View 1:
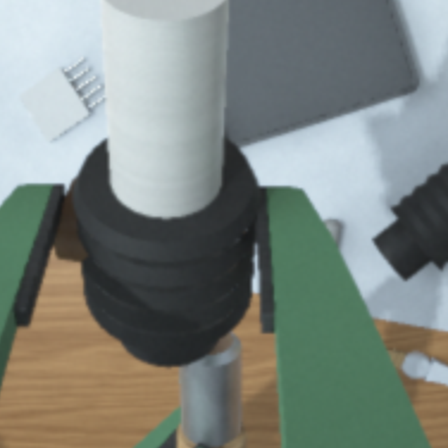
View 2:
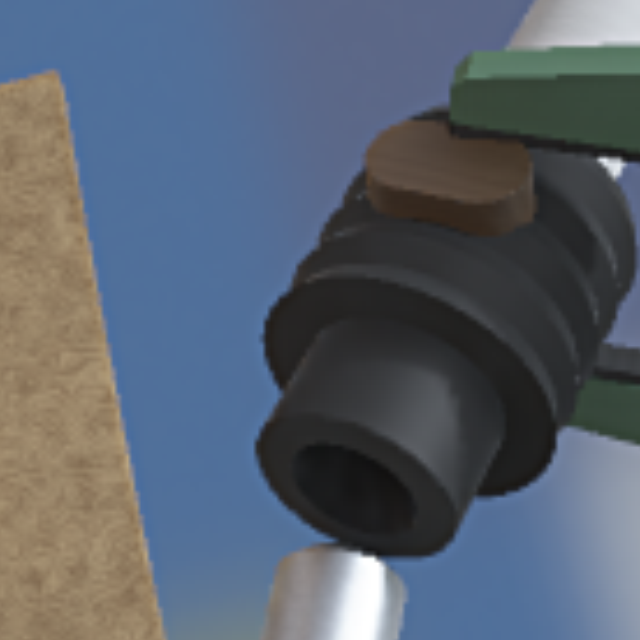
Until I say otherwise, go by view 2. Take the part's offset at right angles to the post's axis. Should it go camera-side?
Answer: No.

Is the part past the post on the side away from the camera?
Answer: No

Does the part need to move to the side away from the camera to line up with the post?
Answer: Yes

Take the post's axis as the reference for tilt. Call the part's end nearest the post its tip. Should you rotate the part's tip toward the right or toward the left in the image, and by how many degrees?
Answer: Toward the right, 14°
